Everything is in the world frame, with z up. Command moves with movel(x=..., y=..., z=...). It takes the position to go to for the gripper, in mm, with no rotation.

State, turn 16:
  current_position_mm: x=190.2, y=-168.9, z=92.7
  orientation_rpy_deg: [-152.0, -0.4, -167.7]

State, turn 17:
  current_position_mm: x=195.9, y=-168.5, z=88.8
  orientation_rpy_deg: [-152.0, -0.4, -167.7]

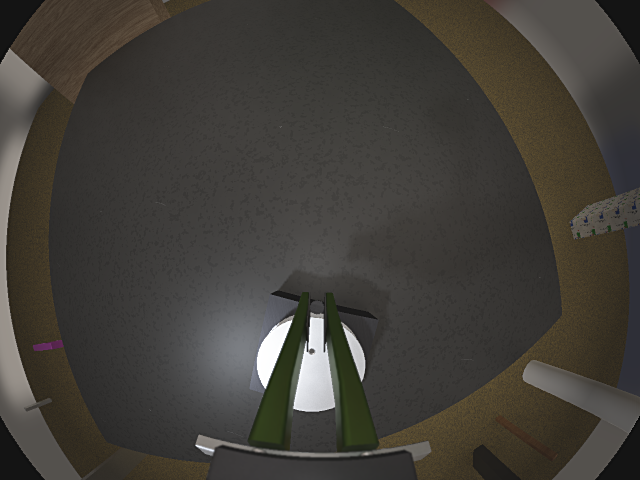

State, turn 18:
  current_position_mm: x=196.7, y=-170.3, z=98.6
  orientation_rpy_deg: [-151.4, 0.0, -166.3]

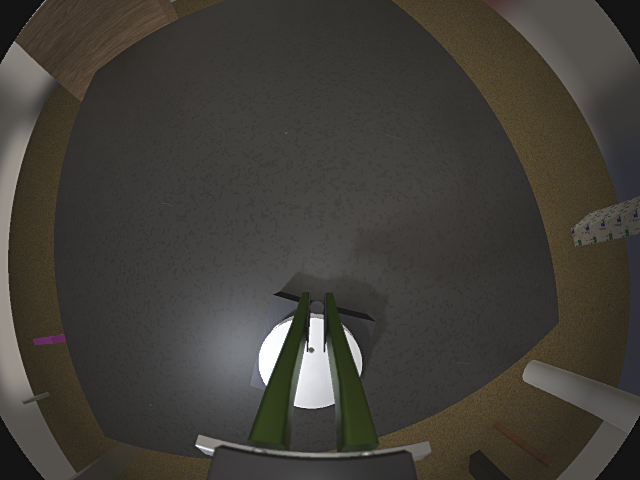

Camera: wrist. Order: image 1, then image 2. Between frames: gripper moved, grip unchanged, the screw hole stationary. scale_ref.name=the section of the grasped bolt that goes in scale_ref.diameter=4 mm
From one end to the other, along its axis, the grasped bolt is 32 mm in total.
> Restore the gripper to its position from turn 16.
movel(x=190.2, y=-168.9, z=92.7)
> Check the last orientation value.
[-151.4, 0.0, -166.3]
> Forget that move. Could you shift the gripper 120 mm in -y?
movel(x=196.7, y=-290.3, z=98.6)
